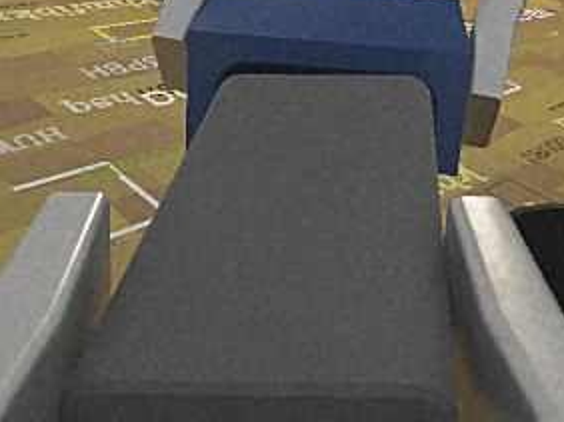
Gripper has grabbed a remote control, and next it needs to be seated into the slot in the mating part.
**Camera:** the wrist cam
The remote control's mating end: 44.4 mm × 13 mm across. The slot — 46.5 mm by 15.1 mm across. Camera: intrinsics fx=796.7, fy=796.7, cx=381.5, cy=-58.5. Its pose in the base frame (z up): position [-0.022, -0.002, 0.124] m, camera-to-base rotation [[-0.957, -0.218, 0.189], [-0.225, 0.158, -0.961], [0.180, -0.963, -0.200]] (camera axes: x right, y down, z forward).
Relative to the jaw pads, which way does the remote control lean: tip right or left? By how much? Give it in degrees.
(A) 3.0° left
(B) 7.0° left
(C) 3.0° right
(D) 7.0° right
D
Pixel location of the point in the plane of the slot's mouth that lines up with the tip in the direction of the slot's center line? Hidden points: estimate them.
x=327, y=88
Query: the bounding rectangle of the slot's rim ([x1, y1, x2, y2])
[219, 66, 431, 142]
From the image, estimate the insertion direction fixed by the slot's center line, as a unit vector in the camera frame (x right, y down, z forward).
[0.02, -0.25, 0.97]
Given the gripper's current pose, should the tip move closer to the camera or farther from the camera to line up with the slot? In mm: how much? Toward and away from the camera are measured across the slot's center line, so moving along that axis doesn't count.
farther, 3.8 mm
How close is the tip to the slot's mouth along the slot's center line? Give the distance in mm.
6.3 mm
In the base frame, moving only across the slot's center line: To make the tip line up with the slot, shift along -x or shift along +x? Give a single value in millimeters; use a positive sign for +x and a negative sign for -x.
-0.3
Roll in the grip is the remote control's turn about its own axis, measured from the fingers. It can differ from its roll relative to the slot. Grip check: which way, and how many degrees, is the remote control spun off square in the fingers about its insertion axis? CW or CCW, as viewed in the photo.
CCW 4.7°
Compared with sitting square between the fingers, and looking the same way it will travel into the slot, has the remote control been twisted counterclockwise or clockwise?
counterclockwise
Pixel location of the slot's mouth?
x=325, y=104
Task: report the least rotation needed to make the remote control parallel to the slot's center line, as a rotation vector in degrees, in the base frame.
[0, 0, 0]
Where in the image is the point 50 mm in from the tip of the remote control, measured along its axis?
x=294, y=250
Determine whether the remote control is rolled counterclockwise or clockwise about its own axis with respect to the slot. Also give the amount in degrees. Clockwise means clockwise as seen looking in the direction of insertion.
counterclockwise, 4.9°
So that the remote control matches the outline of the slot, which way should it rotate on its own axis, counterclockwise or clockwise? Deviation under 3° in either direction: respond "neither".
clockwise
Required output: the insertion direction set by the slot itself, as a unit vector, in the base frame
[0.22, -0.97, 0.05]
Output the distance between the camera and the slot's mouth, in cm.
17.8 cm
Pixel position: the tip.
x=324, y=101
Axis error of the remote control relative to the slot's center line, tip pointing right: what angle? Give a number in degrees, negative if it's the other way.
0.0
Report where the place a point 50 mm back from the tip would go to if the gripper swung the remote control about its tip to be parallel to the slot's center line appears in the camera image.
x=294, y=250
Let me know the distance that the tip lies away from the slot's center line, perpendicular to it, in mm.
3.8 mm
